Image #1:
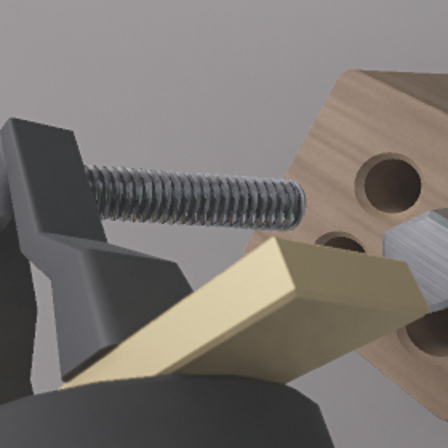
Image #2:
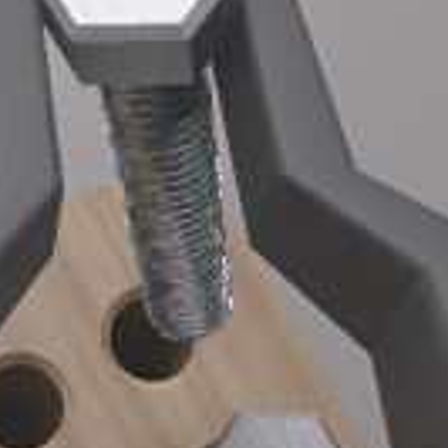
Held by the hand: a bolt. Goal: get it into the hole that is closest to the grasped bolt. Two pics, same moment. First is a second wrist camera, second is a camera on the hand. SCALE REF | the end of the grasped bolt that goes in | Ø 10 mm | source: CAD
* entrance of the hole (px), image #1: (388, 186)
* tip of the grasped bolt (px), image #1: (290, 205)
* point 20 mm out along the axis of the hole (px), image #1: (330, 191)
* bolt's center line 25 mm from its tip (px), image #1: (166, 197)
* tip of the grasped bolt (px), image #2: (189, 304)
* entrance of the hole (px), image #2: (153, 337)
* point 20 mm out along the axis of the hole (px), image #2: (181, 310)
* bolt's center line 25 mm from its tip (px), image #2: (171, 192)
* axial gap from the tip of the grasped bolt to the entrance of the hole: 31.9 mm
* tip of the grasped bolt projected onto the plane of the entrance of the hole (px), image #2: (143, 347)
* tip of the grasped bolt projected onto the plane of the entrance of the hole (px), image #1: (385, 195)
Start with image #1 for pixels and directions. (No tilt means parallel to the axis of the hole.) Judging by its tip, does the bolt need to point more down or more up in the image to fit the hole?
up
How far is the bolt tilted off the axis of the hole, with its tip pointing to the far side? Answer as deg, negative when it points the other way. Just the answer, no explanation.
-19
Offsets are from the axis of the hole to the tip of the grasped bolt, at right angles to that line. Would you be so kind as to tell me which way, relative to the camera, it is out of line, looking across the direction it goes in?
Away from the camera
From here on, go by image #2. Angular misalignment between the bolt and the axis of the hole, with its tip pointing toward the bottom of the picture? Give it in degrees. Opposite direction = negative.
+16
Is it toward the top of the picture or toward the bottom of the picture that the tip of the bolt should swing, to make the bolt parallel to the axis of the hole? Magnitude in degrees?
16 degrees up
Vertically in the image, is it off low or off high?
Low
